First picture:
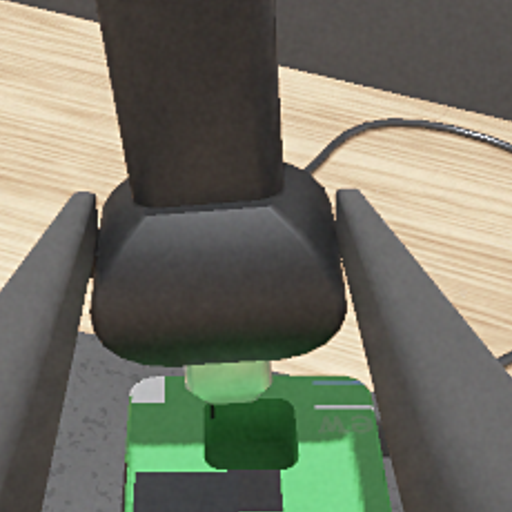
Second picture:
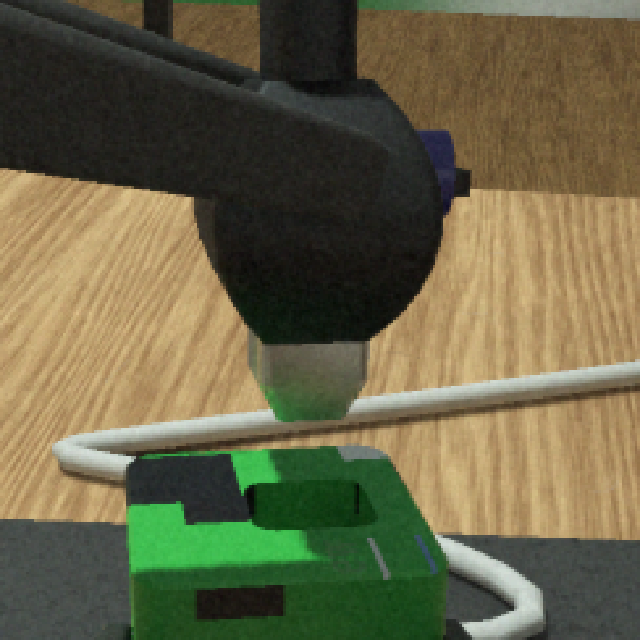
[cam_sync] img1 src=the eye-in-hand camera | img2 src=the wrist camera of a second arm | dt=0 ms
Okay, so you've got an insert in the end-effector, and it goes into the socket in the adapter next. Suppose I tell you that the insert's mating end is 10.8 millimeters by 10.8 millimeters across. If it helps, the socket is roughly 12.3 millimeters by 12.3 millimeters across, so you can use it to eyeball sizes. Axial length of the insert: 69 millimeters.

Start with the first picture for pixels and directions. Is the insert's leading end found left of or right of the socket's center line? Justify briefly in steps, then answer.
Tip at (231, 384), socket at (250, 432)
Gap along the axis ≈ 8.8 mm
Pushed straight in, it lands at (231, 432)
Its miss has a component of 18.3 px left
Scale that way ≈ 7.58 px/mm
Offset = 18.3 / 7.58 = 2.4 mm
Final answer: Left
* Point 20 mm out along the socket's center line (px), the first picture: (250, 318)
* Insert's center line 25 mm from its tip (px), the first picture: (212, 229)
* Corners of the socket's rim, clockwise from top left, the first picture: (203, 398), (293, 398), (300, 469), (203, 470)
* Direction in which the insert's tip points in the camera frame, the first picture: [0.12, 0.85, 0.51]
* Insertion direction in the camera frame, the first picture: [0.04, 0.86, 0.51]
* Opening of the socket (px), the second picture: (309, 503)
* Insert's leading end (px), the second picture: (307, 412)
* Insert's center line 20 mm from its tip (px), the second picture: (306, 206)
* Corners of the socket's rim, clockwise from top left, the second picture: (241, 483), (358, 478), (381, 525), (254, 531)
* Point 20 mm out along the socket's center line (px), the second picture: (311, 307)
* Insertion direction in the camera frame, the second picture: [0.02, 0.91, 0.40]
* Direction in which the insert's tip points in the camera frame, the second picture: [0.03, 0.94, 0.33]
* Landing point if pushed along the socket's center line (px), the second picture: (306, 494)
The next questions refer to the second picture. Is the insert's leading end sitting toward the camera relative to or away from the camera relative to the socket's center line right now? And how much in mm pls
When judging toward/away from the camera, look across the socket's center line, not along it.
Away, 2.4 mm
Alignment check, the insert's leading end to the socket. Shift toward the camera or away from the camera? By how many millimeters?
Toward, 2.4 mm
